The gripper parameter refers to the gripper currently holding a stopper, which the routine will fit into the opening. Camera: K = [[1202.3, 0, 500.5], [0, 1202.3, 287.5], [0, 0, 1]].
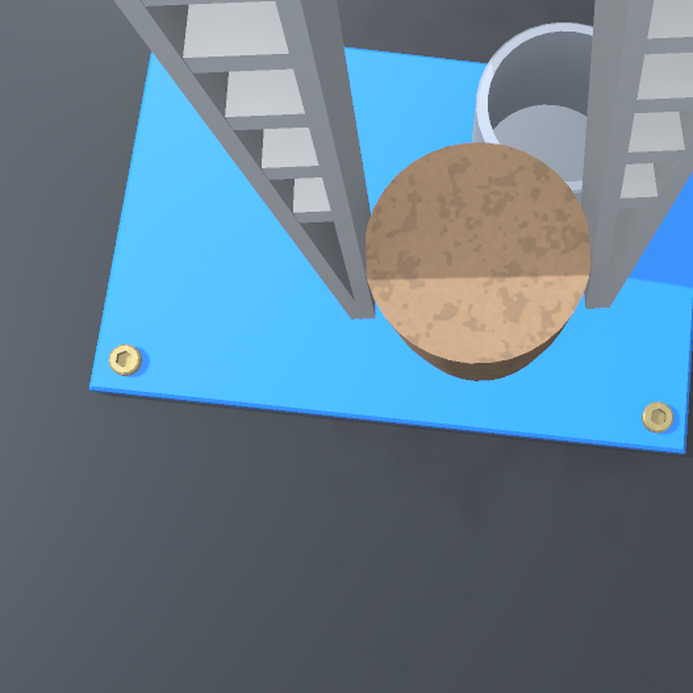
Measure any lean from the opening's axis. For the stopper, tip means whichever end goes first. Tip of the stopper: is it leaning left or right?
Right.

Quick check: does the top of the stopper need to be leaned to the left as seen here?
No.

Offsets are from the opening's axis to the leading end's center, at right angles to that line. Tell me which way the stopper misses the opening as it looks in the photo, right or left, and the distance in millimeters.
Left, 5 millimeters

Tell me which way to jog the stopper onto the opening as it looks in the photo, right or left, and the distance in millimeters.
Right, 5 millimeters

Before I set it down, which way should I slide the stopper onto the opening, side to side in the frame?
Right

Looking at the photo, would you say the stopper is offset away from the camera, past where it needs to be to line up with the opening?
No

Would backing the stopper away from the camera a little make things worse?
No

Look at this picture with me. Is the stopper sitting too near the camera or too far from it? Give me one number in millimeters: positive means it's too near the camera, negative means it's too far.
+35 mm

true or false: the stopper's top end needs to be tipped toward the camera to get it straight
false

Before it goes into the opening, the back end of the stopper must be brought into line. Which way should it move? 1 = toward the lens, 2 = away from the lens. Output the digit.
2

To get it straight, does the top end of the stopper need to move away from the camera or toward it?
Away
